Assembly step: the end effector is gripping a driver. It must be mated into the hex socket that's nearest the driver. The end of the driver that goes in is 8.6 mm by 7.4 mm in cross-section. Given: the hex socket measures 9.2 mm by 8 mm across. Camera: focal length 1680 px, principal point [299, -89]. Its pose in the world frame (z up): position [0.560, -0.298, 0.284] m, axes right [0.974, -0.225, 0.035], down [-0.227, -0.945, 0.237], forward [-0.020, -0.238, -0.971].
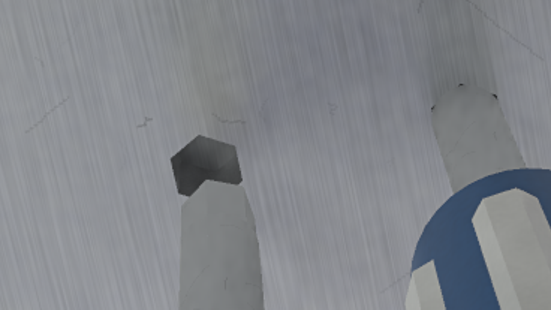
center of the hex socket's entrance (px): [206, 169]
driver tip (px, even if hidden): [218, 210]
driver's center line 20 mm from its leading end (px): [221, 292]
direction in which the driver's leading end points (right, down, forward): [-0.06, -0.25, 0.97]
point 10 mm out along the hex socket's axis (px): [205, 203]
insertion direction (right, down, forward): [-0.04, -0.24, 0.97]
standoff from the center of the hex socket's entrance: 12 mm
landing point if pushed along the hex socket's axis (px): [219, 170]
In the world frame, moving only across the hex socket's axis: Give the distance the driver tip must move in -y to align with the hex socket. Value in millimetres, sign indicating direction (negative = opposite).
0
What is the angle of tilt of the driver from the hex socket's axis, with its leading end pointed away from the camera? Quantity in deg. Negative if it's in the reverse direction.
0
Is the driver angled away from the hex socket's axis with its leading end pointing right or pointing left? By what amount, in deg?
left, 2°
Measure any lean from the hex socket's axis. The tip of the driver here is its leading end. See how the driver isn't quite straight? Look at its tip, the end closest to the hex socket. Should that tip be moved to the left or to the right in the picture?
Right
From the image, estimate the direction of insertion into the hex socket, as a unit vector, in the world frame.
[0.00, 0.00, -1.00]
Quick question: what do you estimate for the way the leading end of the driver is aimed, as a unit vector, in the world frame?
[-0.02, 0.02, -1.00]
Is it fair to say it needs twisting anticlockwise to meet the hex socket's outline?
No
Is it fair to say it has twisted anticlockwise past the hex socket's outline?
Yes
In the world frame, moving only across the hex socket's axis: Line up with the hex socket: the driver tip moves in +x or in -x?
-x
